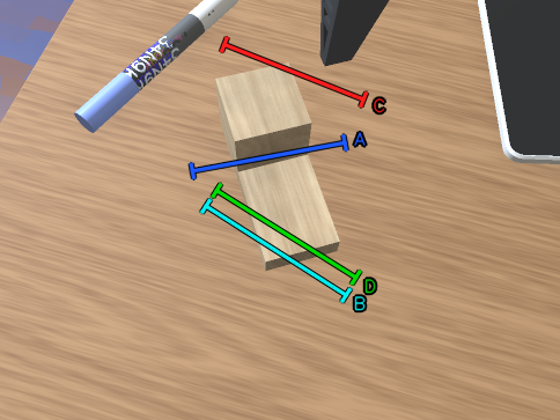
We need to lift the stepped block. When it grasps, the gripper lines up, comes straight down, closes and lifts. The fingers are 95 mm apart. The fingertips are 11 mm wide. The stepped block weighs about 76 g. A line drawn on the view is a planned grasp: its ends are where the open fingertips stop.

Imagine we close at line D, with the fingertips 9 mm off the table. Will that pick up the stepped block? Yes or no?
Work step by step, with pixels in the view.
Open fingertips: [216, 190] and [355, 277]
Way in: clear.
The fingers overlap it by 6 mm from their tips.
They meet a corner or a slope.
That's too steep for friction to hold.
Answer: No
